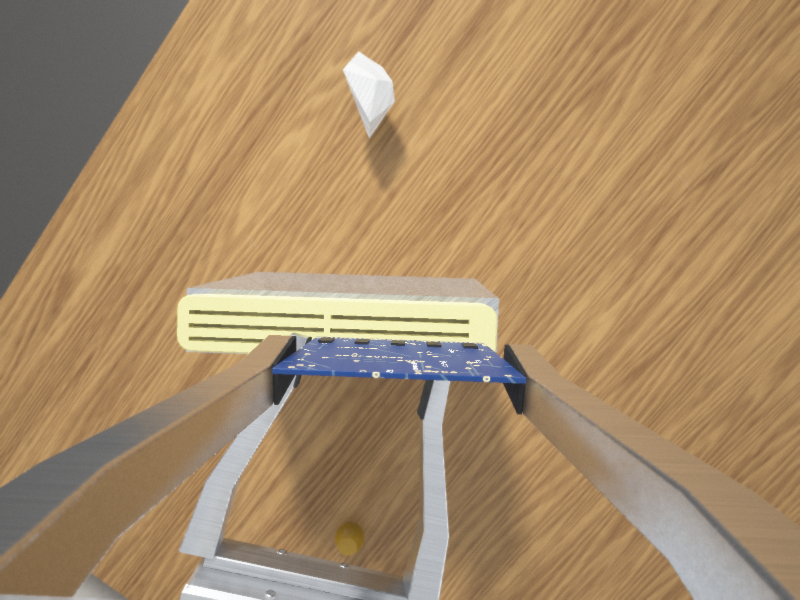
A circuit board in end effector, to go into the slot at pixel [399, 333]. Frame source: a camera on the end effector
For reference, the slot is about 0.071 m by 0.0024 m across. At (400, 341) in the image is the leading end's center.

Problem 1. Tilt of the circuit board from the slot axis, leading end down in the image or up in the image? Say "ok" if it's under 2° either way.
ok
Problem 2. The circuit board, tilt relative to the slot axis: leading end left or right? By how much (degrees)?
left, 2°
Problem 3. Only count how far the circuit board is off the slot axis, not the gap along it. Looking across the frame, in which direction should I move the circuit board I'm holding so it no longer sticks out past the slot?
To the left.
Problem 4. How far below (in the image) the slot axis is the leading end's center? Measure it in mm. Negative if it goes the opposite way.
-1.1
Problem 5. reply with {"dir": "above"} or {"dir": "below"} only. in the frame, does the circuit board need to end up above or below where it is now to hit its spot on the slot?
{"dir": "below"}
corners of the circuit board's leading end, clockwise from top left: (320, 336), (480, 342), (480, 346), (320, 340)
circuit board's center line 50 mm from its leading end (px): (399, 363)
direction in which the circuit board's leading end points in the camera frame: [0.01, -0.05, 1.00]
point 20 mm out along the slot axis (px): (397, 337)
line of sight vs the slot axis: 7°
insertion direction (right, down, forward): [0.04, -0.04, 1.00]
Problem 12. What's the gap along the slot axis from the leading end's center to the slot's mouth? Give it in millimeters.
Hard to tell from nearly end-on: about 36 to 61 mm. A side view would settle it.
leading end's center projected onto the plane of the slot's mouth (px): (403, 330)
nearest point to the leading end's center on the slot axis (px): (394, 344)
